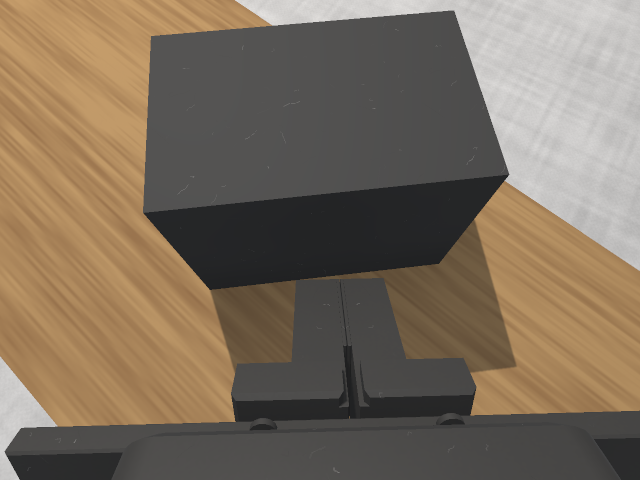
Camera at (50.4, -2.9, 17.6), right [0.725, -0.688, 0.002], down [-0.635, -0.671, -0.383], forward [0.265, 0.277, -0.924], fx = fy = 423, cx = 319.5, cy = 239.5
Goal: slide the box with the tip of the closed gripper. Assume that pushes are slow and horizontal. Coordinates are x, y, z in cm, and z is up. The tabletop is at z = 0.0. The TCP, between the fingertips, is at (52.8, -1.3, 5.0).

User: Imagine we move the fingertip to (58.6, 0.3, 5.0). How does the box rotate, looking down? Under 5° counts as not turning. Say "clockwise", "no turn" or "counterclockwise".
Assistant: counterclockwise

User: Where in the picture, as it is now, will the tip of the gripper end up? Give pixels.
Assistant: (425, 166)

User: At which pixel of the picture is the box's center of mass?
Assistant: (316, 167)

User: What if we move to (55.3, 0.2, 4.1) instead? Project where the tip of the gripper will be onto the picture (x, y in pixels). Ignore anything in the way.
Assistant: (361, 237)

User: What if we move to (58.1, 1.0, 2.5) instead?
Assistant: (392, 195)

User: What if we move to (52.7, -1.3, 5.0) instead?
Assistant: (337, 313)

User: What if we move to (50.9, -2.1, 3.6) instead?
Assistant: (312, 382)

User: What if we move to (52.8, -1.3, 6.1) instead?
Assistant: (341, 302)

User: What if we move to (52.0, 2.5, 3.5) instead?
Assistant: (247, 259)

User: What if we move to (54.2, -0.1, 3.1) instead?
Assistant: (342, 272)
